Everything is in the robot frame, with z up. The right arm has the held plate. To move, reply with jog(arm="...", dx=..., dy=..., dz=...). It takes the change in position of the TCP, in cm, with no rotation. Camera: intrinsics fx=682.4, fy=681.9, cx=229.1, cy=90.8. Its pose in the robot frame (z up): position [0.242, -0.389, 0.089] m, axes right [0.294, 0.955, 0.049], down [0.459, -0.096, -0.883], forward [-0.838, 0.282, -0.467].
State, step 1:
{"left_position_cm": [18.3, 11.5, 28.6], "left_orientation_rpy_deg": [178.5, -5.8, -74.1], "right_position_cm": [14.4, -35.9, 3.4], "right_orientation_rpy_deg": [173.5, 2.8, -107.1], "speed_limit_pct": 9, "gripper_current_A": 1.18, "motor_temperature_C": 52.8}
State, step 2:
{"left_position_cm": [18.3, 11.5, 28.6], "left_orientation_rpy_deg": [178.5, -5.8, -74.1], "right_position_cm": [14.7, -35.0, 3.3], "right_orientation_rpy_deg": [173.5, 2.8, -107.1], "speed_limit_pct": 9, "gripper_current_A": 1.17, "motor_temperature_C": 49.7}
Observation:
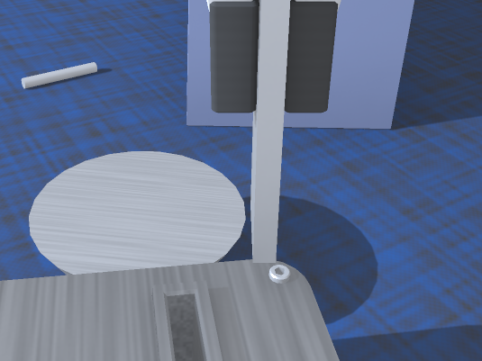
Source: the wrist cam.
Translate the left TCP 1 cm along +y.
jog(arm="left", dx=0.0, dy=1.0, dz=0.0)

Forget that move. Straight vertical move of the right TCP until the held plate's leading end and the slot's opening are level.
jog(arm="right", dx=0.0, dy=0.0, dz=-0.9)
